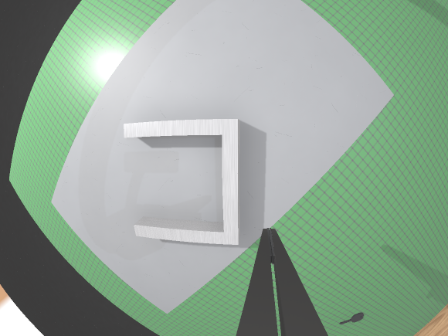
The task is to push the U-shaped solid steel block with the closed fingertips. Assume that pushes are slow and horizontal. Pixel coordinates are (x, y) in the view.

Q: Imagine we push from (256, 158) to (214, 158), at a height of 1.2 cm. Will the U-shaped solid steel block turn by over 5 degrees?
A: Yes.
